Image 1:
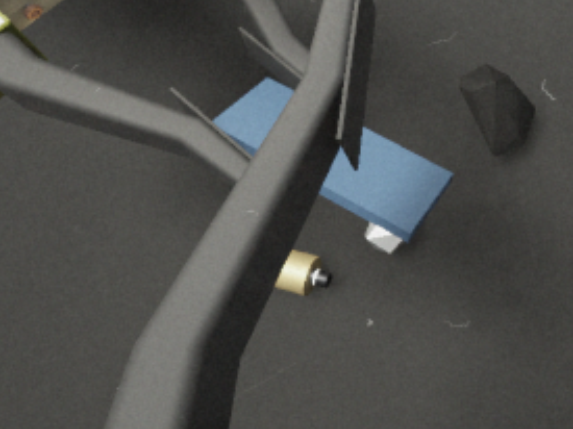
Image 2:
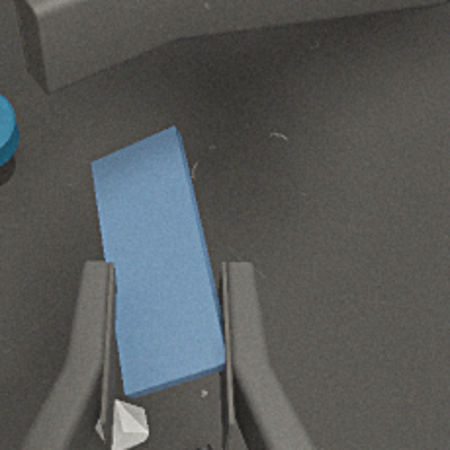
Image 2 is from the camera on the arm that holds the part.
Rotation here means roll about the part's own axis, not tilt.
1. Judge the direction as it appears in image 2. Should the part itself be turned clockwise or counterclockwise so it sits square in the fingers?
clockwise
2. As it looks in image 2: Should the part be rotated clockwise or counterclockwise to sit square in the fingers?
clockwise
